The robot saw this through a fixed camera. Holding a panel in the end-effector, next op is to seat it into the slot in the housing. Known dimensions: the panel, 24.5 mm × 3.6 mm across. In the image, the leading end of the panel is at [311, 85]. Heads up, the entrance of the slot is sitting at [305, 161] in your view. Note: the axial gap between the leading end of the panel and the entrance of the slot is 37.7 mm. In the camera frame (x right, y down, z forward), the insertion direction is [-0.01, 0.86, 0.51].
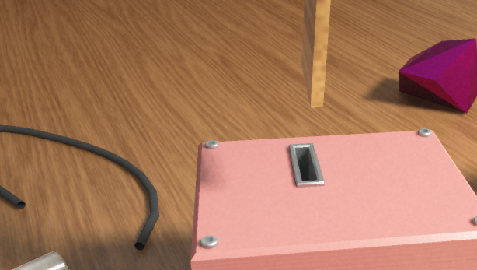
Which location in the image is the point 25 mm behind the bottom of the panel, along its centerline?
[316, 7]

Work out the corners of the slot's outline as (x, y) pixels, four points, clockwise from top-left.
[294, 146], [308, 145], [317, 179], [302, 180]

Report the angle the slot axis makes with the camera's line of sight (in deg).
62 degrees

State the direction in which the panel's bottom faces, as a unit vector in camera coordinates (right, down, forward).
[-0.06, 0.76, 0.65]

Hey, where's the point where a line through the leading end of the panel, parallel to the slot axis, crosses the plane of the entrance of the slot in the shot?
[312, 192]

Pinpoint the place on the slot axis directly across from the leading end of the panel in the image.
[304, 61]

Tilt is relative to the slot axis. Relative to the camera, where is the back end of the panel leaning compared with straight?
Toward the camera

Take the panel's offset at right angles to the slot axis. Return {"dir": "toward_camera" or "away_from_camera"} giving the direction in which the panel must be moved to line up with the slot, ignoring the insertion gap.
{"dir": "away_from_camera"}

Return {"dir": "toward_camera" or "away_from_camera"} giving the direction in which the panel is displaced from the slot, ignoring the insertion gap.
{"dir": "toward_camera"}

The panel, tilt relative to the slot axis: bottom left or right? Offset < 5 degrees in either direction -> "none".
none
